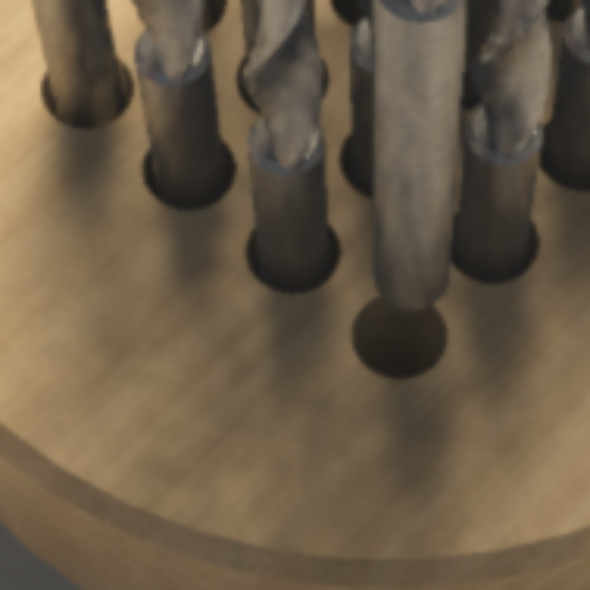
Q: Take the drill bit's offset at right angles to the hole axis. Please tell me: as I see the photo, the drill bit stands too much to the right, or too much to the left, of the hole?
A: Too much to the right
